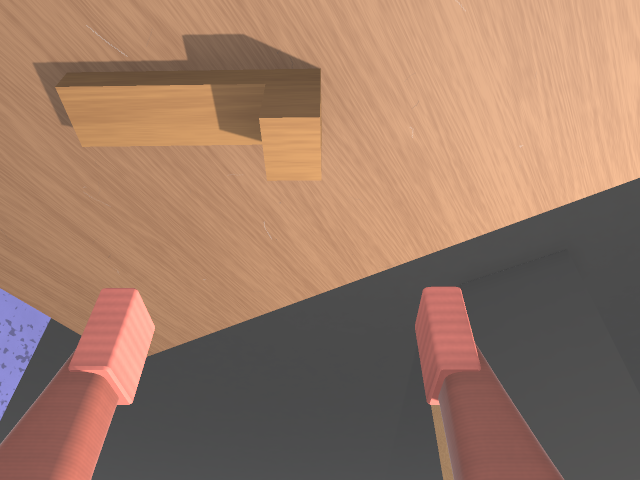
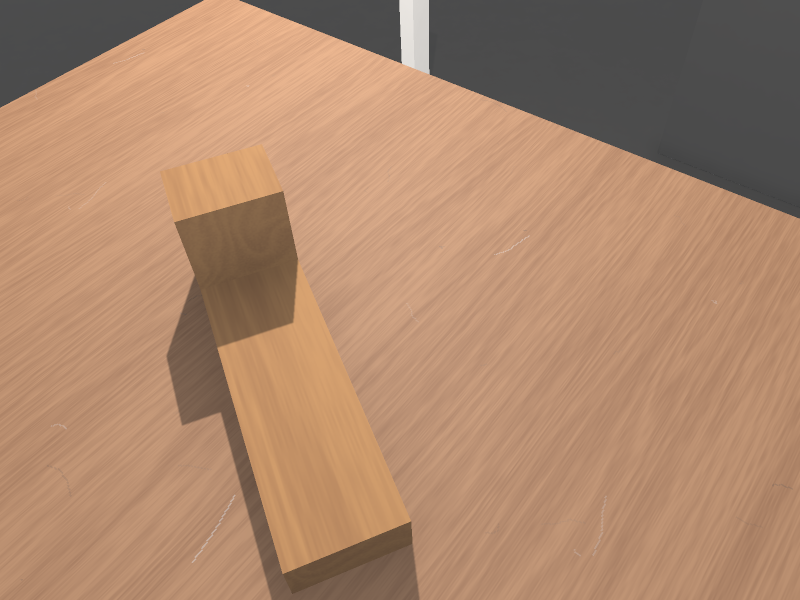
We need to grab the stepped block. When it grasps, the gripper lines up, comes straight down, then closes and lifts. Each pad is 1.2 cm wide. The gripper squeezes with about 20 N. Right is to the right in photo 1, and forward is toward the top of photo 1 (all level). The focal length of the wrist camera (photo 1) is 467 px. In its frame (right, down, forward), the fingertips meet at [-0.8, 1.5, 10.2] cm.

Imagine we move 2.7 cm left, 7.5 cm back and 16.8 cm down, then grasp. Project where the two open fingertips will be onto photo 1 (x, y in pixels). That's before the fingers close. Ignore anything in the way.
[211, 150] and [312, 149]

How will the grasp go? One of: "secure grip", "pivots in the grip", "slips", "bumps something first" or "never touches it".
bumps something first

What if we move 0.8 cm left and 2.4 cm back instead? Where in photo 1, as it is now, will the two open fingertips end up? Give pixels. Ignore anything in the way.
[141, 364] and [372, 364]

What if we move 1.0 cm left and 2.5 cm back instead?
[132, 365] and [362, 365]
